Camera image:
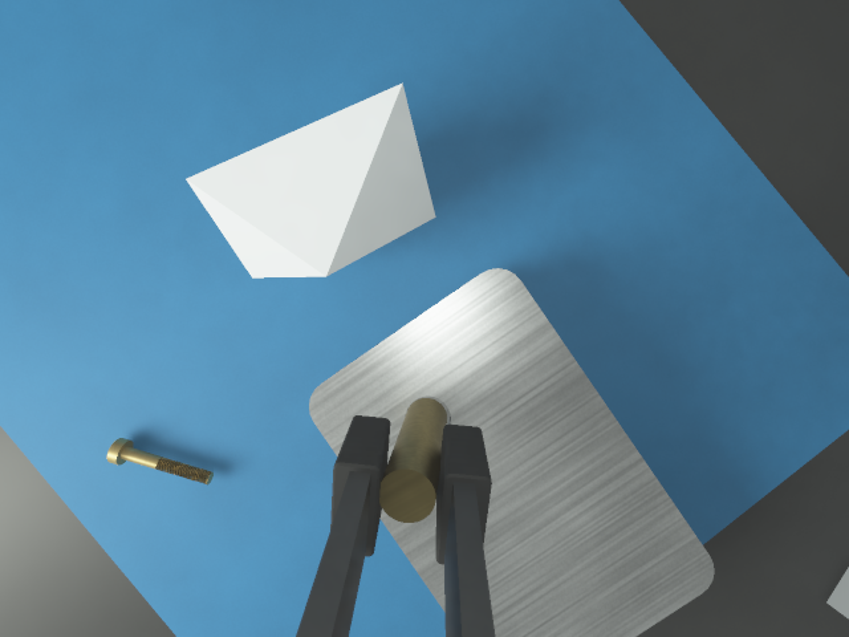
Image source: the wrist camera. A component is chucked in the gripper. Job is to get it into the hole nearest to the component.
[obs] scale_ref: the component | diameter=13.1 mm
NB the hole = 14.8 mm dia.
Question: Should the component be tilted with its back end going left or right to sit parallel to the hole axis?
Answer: Right
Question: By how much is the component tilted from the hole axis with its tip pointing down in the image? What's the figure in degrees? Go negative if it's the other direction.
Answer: -8.5
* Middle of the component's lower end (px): [426, 417]
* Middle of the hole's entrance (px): [427, 419]
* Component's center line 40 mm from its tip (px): [410, 480]
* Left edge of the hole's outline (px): [405, 418]
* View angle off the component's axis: 22.2°
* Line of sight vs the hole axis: 13.2°
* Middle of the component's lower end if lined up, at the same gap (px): [427, 420]
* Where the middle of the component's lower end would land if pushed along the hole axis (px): [426, 415]
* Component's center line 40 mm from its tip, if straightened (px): [426, 456]
